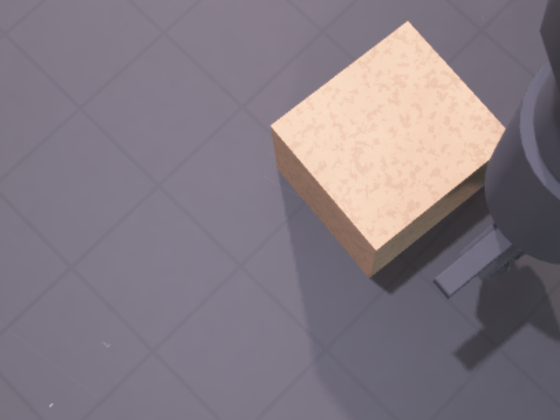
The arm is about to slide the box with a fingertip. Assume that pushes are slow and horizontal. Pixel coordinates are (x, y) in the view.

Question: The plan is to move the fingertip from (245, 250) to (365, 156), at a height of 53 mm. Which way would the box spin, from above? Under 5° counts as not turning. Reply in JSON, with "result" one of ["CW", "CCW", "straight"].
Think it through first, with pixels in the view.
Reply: In the view, it goes mostly right.
The center of mass is at (387, 154). Projected to the push's height, it's at (391, 136).
The push's line passes through the center of mass.
Pushing right, through the center of mass, slides it with almost no turn.
Answer: {"result": "straight"}
